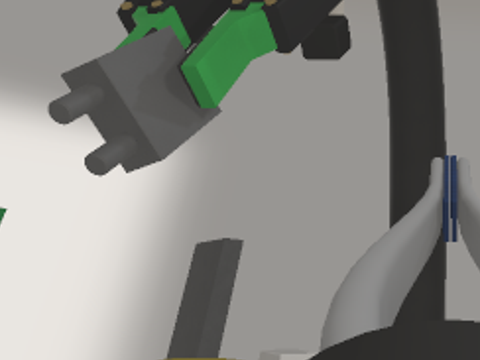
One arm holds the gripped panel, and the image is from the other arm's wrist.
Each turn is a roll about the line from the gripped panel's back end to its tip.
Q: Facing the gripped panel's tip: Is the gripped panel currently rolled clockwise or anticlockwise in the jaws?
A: Anticlockwise
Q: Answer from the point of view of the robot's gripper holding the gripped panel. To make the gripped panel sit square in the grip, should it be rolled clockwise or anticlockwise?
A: Anticlockwise
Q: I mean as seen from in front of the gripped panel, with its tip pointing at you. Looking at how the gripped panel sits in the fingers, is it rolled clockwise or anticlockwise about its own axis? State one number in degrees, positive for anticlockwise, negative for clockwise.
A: 20
